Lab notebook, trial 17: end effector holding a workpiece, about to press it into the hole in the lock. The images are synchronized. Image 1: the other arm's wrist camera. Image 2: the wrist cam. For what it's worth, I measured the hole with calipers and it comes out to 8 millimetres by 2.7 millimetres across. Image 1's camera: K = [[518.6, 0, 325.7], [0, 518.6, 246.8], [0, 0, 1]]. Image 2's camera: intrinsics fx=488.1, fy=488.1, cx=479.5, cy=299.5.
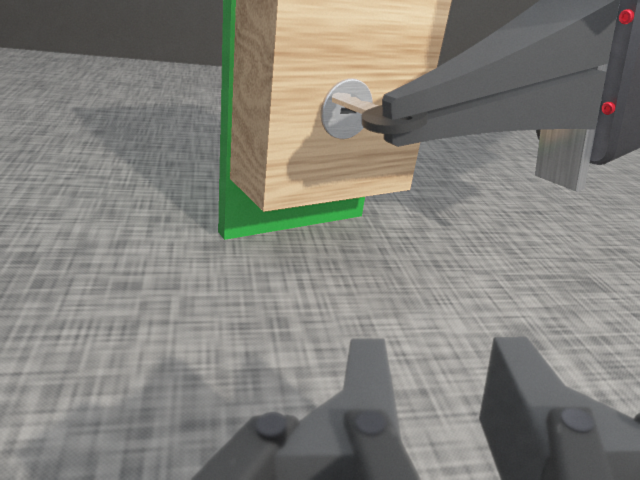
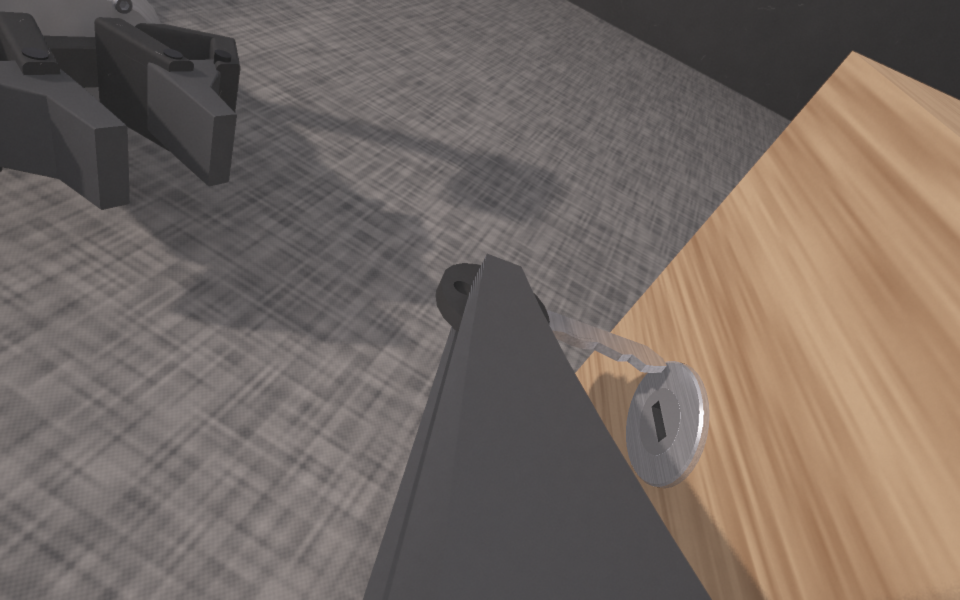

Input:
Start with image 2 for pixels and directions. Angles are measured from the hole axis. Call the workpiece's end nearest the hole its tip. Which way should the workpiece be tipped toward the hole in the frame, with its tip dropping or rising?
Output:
rising
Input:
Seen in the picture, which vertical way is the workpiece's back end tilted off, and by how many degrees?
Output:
Up, 3°
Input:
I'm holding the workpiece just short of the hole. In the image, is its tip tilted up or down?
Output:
Down
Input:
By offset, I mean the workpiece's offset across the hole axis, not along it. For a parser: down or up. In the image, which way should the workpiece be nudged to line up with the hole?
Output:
down
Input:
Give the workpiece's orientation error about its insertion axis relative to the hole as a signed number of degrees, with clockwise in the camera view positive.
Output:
-13°
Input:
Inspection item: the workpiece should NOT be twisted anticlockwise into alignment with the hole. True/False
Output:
True
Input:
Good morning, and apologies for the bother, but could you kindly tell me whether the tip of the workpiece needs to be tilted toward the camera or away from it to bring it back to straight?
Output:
Toward
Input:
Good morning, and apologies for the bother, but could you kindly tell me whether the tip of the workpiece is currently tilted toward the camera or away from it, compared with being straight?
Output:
Away
